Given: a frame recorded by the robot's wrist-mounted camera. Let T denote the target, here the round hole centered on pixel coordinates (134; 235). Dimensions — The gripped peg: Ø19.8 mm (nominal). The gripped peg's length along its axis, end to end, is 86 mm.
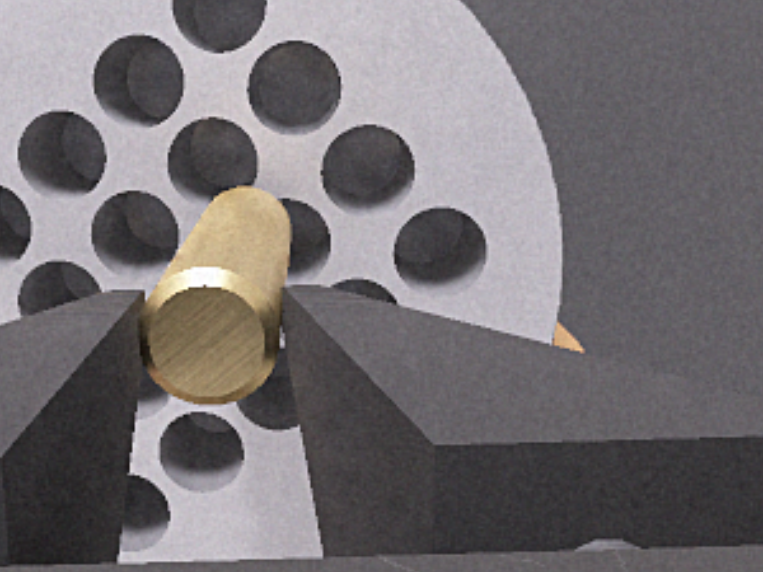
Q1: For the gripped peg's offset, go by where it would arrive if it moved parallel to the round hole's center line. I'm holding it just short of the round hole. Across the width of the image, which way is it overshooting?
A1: To the right.
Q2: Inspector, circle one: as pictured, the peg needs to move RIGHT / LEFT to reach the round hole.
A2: Left
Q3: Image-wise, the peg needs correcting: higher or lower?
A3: Lower
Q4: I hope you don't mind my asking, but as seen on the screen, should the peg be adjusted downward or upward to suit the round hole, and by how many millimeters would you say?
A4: Downward, 3.1 mm
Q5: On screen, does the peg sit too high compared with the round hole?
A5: Yes
